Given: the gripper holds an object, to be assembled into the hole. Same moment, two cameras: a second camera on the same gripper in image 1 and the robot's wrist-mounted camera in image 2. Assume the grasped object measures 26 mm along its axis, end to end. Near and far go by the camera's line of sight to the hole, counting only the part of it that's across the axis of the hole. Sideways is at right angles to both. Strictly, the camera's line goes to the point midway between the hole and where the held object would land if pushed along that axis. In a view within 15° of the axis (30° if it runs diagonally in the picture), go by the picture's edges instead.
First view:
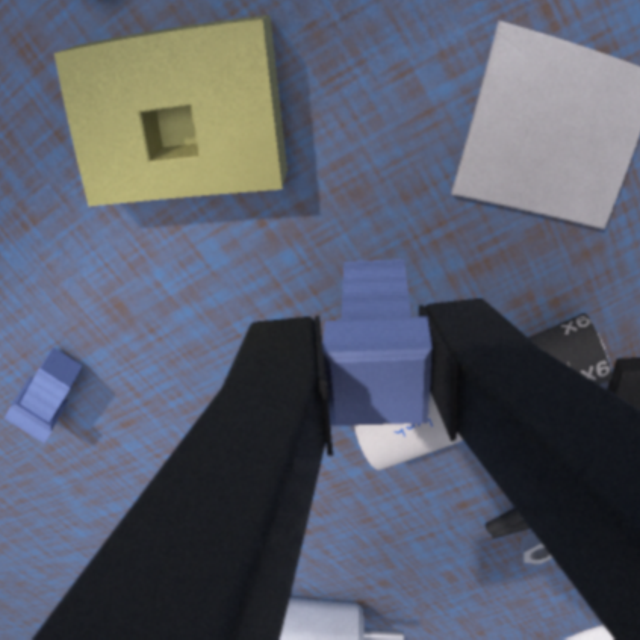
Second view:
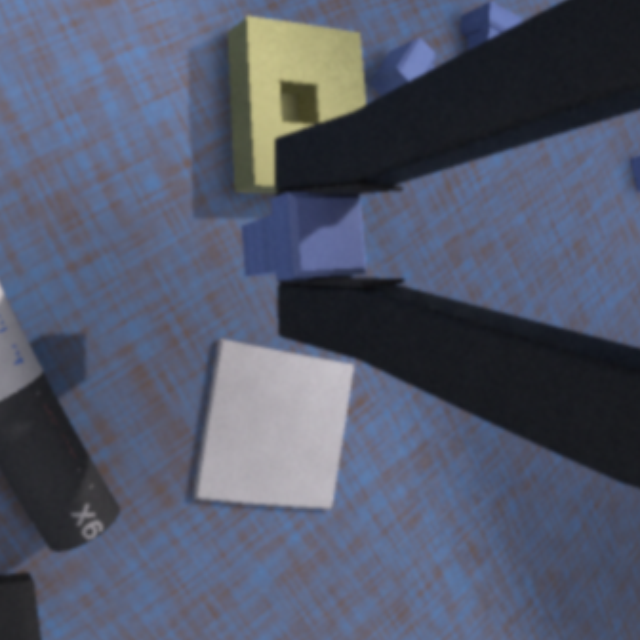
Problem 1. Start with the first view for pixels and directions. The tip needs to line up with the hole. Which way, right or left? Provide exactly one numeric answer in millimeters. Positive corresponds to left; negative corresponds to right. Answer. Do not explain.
44
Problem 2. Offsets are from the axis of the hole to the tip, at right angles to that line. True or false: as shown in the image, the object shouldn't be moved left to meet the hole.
False
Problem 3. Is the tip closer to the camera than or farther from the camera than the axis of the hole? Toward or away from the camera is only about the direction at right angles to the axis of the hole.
Farther
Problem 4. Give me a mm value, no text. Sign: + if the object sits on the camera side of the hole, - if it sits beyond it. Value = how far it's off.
-6
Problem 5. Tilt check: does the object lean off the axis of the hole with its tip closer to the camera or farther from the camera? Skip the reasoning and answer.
Closer
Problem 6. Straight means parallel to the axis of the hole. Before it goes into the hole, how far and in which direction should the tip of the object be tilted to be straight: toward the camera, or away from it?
3° away from the camera
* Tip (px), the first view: (375, 284)
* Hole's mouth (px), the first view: (169, 134)
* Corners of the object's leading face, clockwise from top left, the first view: (343, 261), (404, 258), (404, 307), (347, 309)
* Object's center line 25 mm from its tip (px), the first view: (378, 387)
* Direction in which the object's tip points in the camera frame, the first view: [0.06, -0.54, 0.84]
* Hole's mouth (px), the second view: (299, 102)
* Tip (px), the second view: (265, 250)
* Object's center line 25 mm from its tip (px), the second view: (326, 234)
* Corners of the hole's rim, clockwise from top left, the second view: (280, 80), (316, 84), (319, 124), (282, 121)
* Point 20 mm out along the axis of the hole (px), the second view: (343, 79)
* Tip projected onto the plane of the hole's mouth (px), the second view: (221, 259)
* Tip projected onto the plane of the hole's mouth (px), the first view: (370, 228)
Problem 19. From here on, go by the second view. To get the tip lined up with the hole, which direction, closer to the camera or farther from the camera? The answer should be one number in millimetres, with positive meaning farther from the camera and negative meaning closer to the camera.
35
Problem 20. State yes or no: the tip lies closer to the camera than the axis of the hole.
Yes
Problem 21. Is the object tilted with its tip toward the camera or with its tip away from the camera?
It's tilted 2° with its tip away from the camera.
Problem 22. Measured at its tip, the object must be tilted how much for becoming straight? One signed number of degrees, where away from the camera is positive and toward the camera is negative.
-2°
